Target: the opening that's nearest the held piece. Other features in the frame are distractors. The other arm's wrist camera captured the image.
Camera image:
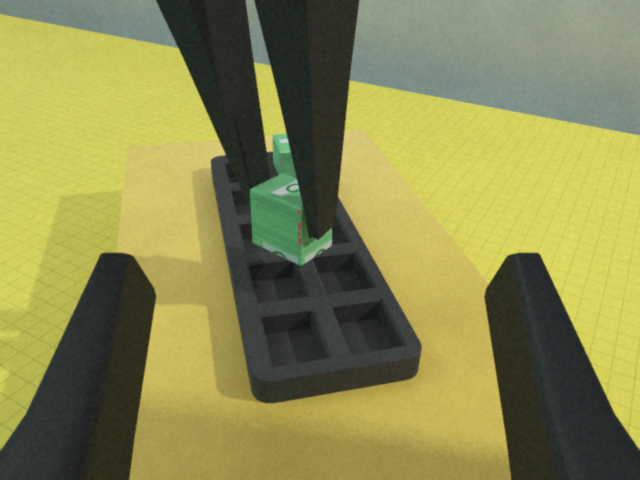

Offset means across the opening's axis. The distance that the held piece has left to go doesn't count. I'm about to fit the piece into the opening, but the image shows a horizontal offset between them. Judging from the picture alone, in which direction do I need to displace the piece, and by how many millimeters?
Left, 6.0 mm.
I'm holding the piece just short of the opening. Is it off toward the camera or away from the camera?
It's off away from the camera.
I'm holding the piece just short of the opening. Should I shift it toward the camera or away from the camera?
I should shift it toward the camera.
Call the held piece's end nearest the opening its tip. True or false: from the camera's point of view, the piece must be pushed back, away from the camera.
False
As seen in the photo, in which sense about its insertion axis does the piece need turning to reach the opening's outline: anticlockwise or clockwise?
clockwise
